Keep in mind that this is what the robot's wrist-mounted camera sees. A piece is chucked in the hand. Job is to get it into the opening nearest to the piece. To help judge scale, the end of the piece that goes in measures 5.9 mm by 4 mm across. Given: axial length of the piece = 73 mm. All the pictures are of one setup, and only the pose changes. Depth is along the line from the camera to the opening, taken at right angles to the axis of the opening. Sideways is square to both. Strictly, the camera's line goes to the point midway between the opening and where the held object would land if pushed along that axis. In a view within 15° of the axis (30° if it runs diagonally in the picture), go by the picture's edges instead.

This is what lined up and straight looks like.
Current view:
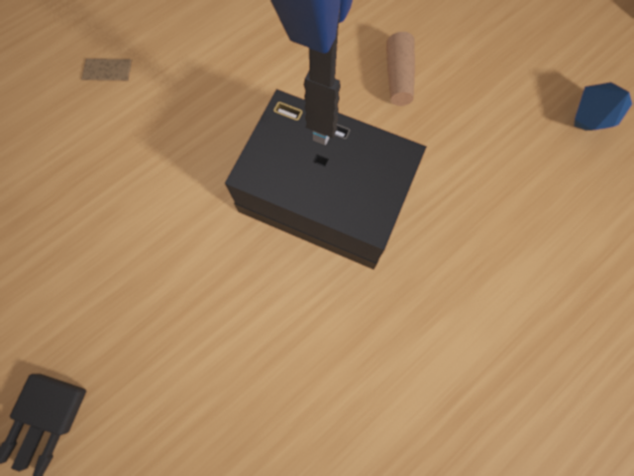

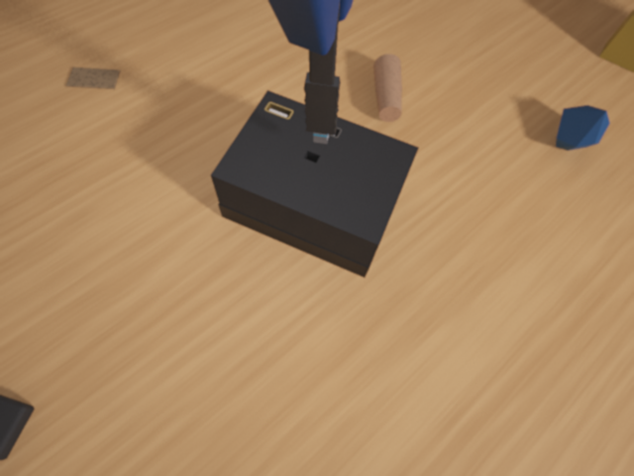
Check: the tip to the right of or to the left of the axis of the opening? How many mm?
Right, 3.4 mm

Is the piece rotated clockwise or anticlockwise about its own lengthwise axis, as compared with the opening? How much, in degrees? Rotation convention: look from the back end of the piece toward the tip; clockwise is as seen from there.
Anticlockwise, 14°

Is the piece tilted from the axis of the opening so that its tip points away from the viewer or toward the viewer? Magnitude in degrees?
Away, 9°

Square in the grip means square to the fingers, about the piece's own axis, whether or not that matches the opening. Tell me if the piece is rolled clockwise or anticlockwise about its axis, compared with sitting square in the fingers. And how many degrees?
Anticlockwise, 14°

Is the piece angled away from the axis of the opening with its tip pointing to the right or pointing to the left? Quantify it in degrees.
Right, 3°

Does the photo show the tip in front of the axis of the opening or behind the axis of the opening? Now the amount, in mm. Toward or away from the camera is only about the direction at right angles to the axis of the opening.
In front, 1.0 mm
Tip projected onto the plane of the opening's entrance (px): (319, 159)
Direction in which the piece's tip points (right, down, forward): [0.00, 0.29, 0.96]

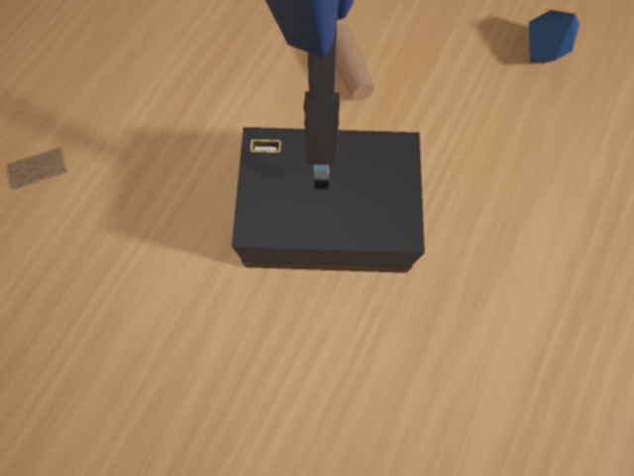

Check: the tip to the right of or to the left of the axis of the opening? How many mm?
0.0 mm

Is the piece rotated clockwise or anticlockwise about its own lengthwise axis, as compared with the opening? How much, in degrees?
Clockwise, 2°

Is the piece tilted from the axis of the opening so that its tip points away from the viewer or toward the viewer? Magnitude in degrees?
Toward, 16°

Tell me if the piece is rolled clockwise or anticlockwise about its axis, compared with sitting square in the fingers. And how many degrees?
Anticlockwise, 21°

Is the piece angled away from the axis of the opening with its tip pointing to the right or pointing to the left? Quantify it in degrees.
Right, 1°

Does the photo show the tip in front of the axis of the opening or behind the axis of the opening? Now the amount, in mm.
0.0 mm
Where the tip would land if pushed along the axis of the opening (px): (321, 185)
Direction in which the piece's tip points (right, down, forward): [0.01, 0.54, 0.84]

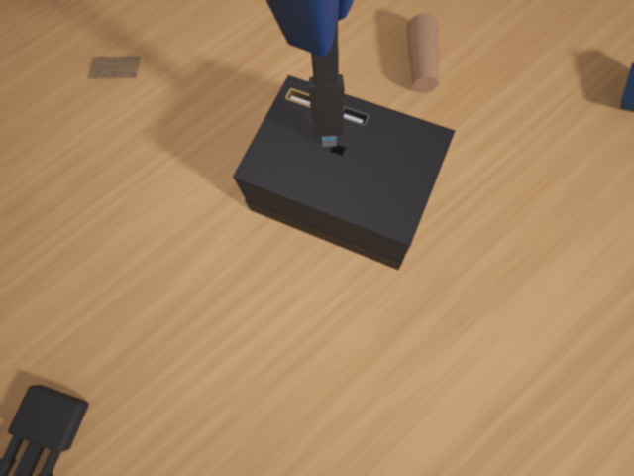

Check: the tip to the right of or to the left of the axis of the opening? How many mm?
Left, 3.3 mm

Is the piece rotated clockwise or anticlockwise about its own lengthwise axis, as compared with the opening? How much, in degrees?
Anticlockwise, 27°

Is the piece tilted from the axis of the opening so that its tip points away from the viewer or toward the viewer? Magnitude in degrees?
0°

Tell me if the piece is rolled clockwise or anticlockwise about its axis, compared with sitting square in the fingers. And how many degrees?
Anticlockwise, 27°

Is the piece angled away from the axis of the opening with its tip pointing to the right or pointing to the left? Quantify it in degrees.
0°

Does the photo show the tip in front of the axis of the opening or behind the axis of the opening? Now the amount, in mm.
Behind, 2.2 mm
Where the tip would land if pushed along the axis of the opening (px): (329, 145)
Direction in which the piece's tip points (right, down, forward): [0.06, 0.31, 0.95]

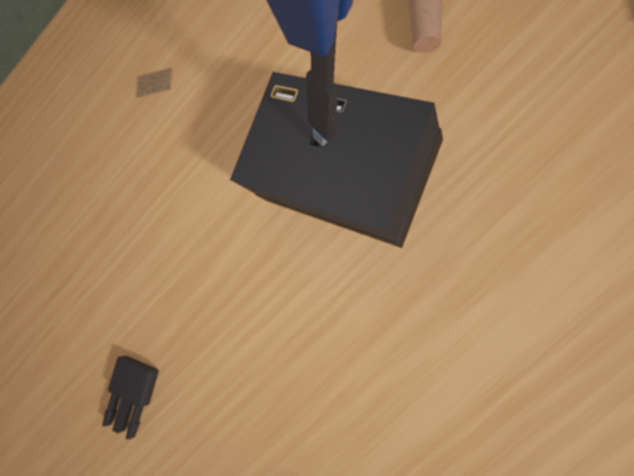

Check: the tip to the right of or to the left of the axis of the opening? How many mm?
Right, 1.9 mm

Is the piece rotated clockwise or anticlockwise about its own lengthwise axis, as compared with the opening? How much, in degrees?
Clockwise, 24°

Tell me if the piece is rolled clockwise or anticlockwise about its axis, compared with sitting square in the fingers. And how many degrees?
Clockwise, 24°

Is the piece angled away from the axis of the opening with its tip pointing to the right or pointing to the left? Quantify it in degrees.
Left, 20°

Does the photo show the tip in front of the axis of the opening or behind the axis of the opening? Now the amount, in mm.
In front, 3.9 mm
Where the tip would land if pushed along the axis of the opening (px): (325, 143)
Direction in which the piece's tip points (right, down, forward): [0.00, 0.29, 0.96]

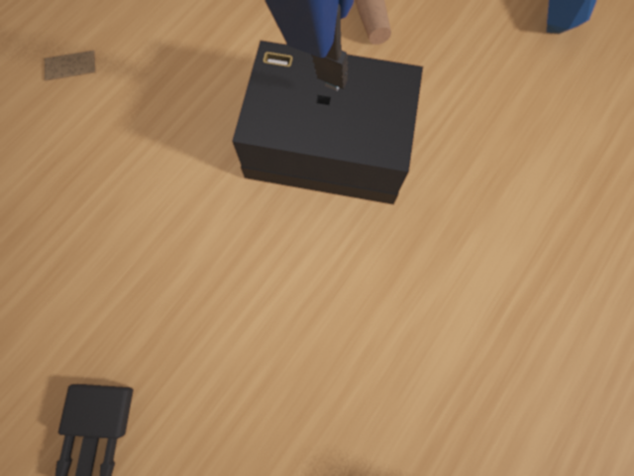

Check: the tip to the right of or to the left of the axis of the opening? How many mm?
Right, 4.1 mm

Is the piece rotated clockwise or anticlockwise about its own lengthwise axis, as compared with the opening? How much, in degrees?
Clockwise, 13°

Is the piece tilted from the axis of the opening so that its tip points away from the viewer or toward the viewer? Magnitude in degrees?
Away, 22°

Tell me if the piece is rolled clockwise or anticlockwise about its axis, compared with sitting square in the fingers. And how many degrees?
Anticlockwise, 1°

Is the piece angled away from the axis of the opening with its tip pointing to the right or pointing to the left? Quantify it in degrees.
Right, 4°

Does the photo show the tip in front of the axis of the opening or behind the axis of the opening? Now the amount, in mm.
In front, 0.5 mm
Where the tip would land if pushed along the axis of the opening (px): (331, 101)
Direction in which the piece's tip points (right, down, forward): [0.07, -0.09, 0.99]

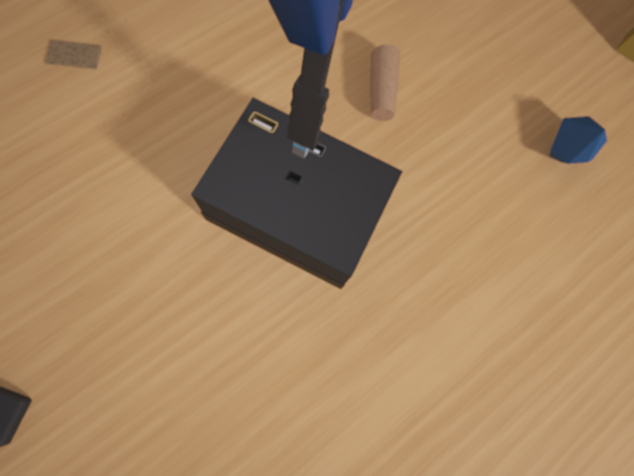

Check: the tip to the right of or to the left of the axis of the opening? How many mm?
Right, 2.3 mm

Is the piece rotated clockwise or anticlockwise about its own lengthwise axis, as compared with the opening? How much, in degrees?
0°

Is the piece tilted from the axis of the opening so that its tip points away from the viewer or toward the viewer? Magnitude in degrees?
Toward, 8°

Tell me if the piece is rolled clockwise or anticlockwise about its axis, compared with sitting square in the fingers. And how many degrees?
Clockwise, 2°

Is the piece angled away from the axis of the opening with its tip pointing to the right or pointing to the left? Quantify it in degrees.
Left, 3°

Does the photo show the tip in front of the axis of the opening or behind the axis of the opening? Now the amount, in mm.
Behind, 4.7 mm
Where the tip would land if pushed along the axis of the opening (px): (298, 168)
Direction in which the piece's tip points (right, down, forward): [-0.14, 0.38, 0.92]

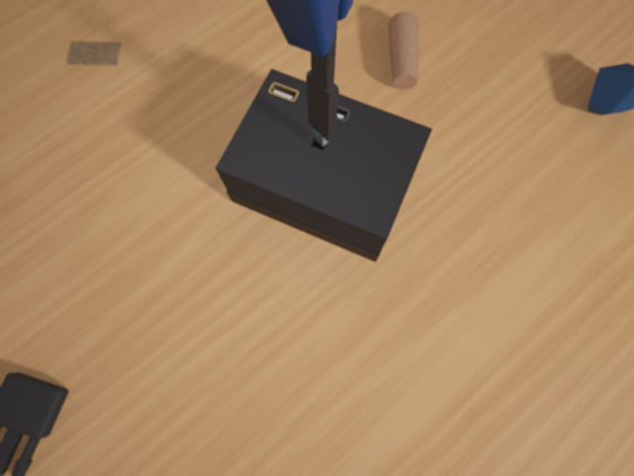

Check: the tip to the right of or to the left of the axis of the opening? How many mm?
Right, 1.5 mm

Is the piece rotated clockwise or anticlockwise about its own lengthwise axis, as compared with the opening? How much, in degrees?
Clockwise, 24°

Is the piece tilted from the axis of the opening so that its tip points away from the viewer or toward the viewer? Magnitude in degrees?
0°

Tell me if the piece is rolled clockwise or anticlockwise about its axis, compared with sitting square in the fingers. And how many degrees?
Clockwise, 24°

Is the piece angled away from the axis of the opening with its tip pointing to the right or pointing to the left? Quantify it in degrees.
0°

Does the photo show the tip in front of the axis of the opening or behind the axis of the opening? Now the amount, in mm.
In front, 1.0 mm
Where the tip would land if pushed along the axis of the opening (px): (321, 145)
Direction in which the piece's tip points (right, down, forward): [0.00, 0.29, 0.96]
